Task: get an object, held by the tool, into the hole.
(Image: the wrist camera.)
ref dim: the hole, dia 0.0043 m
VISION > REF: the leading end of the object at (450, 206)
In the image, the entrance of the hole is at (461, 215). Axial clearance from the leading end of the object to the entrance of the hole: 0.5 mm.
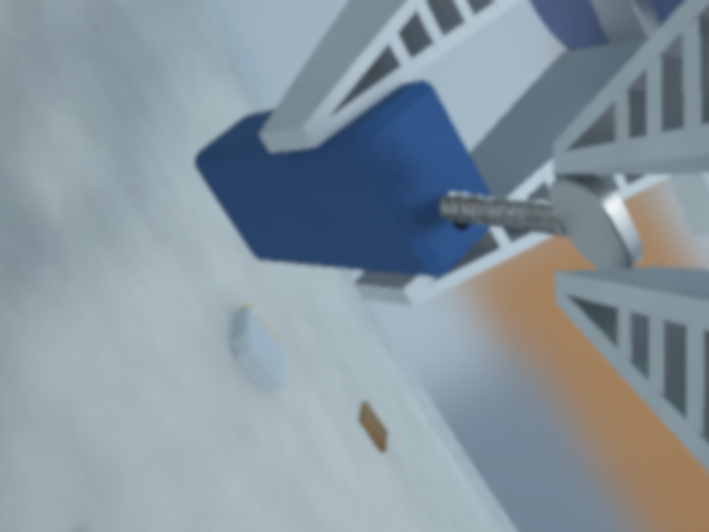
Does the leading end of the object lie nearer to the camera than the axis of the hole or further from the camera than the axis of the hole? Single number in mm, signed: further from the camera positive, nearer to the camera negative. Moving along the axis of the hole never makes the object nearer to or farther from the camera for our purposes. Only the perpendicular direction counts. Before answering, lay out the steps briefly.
Leading end at (450, 206), hole at (461, 215)
Gap along the axis ≈ 0.5 mm
Pushed straight in, it lands at (447, 206)
Its miss has a component of 13.8 px nearer to the camera
Scale that way ≈ 5.32 px/mm
Offset = 13.8 / 5.32 = 2.6 mm
Answer: -2.6

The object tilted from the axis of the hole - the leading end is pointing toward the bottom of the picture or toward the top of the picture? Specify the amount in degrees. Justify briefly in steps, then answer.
Leading end at (450, 206)
30 mm back along its center line: (588, 222)
If it were straight, that would be at (614, 204)
The difference has a component of 17.8 px toward the bottom of the picture
At about 8.65 px/mm, that's 17.8 / 8.65 = 2.1 mm
Its tail end leans asin(2.1 / 30) = 4° that way, so its leading end points toward the top of the picture
Answer: Up, 4°

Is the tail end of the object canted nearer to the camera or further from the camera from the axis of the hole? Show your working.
If it were straight, the object would be seen about 40° from end-on
It's seen about 32° from end-on
Its tail end leans 40 - 32 = 8° nearer to the camera, so its leading end points further from the camera
Answer: Nearer

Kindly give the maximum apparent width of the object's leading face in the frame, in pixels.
27 px

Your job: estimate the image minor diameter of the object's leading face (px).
23 px

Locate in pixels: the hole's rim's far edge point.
(472, 215)

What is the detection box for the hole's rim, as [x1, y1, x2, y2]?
[450, 200, 472, 230]
